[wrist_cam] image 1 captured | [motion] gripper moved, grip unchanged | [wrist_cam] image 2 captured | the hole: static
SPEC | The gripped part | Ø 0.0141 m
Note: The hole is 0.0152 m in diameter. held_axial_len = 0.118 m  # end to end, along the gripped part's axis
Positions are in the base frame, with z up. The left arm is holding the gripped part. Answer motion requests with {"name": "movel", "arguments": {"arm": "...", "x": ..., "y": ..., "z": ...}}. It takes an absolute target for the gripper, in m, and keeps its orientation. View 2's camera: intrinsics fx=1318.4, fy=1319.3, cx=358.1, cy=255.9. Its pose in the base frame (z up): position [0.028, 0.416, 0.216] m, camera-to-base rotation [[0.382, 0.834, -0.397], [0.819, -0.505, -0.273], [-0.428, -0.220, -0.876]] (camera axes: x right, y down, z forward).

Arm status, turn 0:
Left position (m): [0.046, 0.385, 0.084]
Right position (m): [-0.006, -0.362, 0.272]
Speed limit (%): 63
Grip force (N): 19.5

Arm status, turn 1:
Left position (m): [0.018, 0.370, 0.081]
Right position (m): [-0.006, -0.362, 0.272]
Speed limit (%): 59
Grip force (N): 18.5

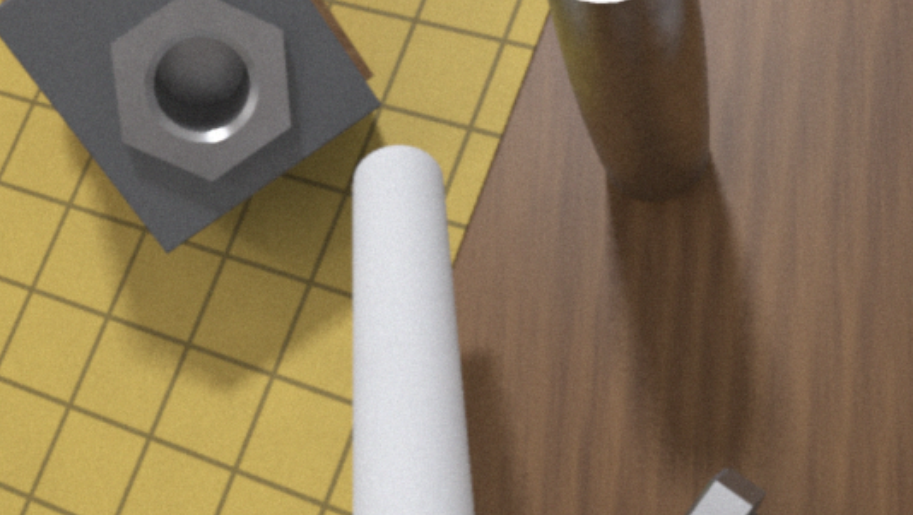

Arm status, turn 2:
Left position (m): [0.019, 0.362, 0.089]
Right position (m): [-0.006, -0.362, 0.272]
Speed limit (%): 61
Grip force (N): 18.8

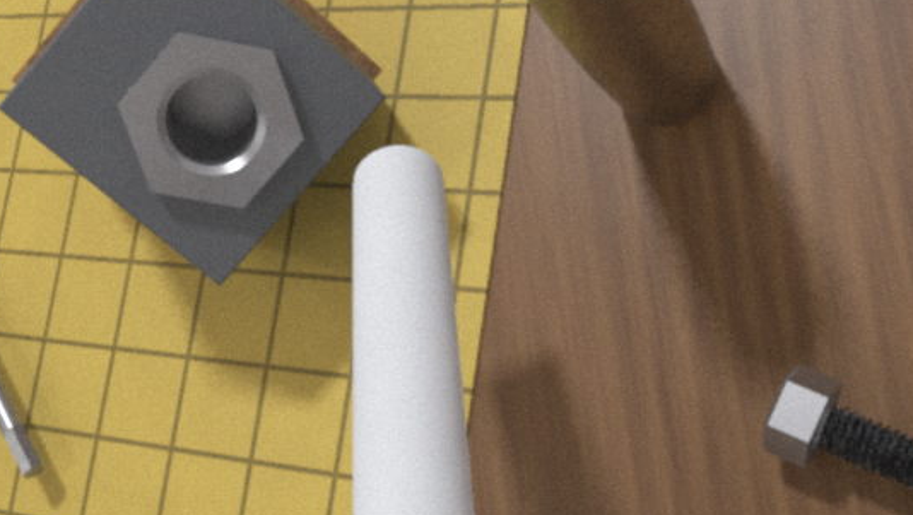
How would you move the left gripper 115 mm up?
{"name": "movel", "arguments": {"arm": "left", "x": 0.019, "y": 0.362, "z": 0.204}}
